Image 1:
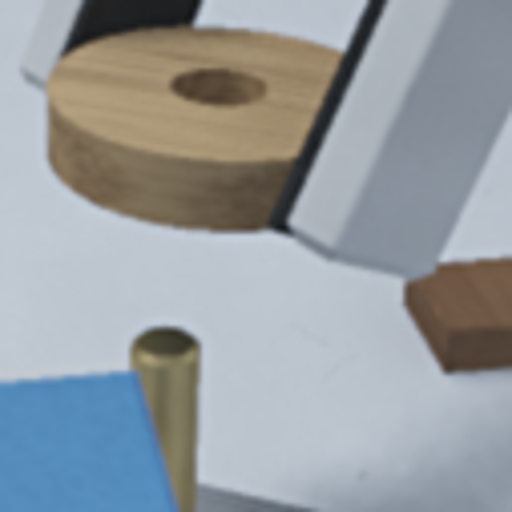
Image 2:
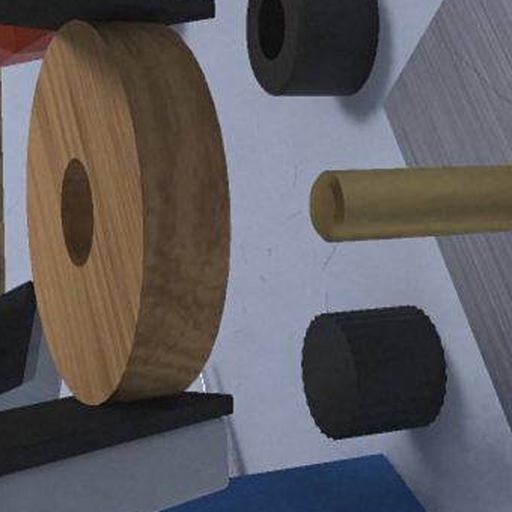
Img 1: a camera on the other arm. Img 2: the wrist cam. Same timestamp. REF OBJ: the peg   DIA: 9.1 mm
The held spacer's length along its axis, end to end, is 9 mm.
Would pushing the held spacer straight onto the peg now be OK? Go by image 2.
Not yet. Tilt the held spacer's back end 2.4° away from the camera, pivoting on its leading end. Shift the held spacer 7.4 mm away from the camera. Then push it straight on.
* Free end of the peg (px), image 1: x=165, y=341
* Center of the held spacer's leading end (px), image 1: x=214, y=155
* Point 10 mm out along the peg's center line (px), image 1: x=167, y=273
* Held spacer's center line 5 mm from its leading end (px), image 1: x=216, y=117
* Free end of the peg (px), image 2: x=321, y=206
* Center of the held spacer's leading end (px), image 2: x=156, y=209
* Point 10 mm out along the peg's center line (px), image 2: x=247, y=210
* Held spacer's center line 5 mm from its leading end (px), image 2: x=112, y=211
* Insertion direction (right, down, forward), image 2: [0.88, -0.04, 0.47]
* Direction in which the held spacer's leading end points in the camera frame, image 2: [0.86, -0.04, 0.51]
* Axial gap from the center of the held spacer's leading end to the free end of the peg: 23.8 mm
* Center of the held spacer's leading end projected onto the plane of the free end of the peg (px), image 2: x=348, y=200
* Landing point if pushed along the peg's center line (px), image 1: x=208, y=320
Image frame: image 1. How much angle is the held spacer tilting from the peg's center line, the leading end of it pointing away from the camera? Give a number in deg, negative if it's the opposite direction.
-1.5
